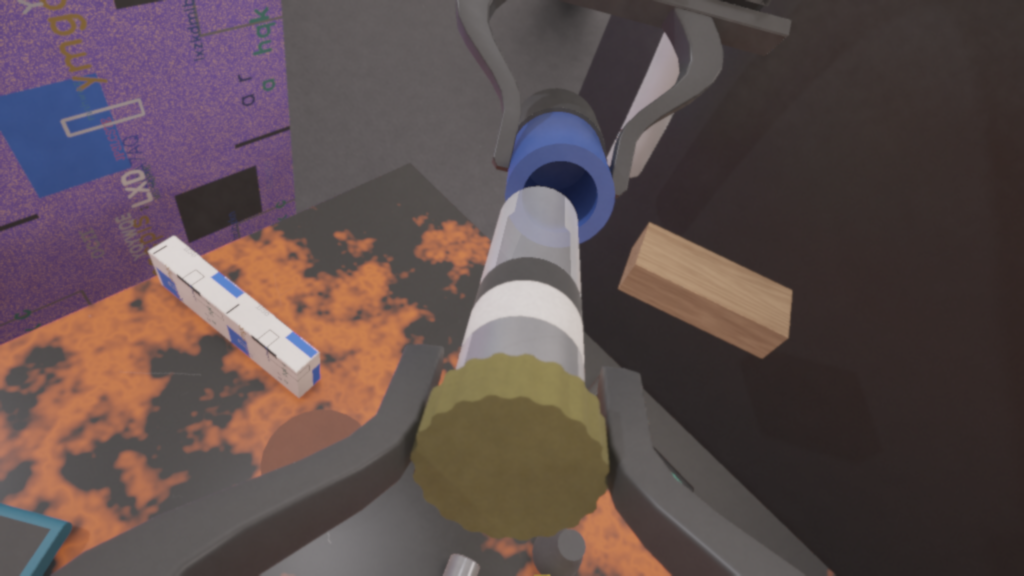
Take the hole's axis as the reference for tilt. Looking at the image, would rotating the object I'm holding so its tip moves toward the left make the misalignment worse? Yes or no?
No
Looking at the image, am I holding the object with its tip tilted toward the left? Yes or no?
No
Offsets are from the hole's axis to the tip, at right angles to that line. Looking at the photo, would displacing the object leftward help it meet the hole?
No
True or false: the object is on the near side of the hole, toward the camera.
True
